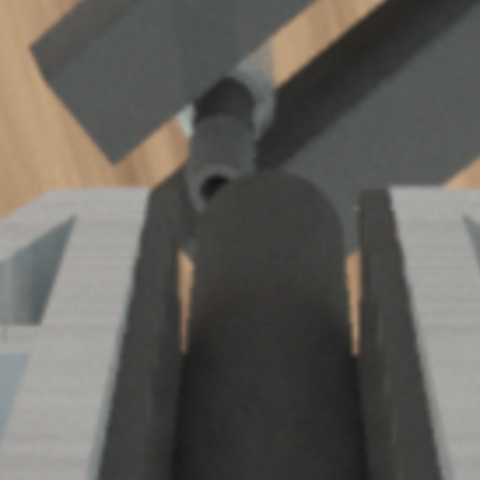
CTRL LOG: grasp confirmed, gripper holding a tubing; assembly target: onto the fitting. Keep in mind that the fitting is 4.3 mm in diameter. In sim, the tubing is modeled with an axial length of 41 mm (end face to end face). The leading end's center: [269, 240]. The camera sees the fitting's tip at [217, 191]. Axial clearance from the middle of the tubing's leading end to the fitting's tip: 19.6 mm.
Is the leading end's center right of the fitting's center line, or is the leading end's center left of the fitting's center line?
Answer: Right

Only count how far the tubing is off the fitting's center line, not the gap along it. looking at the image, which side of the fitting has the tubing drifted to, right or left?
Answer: right

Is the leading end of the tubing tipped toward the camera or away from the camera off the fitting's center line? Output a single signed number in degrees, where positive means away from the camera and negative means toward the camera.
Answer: 0.0

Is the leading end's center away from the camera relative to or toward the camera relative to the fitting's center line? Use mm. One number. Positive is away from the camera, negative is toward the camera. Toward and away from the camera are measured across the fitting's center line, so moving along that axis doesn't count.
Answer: -3.5

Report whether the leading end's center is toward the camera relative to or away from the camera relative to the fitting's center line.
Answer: Toward
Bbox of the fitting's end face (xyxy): [189, 164, 245, 218]
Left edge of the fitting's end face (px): [189, 190]
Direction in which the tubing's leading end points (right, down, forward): [0.00, -0.15, 0.99]
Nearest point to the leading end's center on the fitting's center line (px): [208, 306]
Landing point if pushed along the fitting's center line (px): [269, 135]
